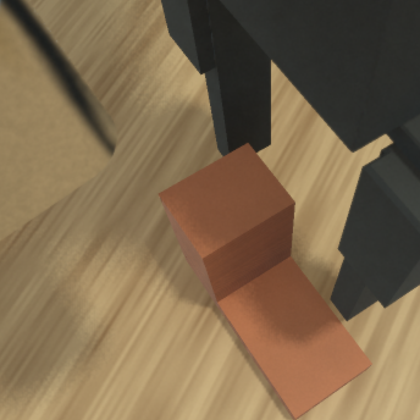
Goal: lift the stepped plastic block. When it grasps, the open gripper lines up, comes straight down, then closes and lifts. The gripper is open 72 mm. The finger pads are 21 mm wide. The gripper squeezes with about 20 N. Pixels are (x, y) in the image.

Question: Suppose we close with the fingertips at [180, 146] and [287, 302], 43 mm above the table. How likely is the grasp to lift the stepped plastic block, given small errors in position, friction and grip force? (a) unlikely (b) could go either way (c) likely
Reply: c
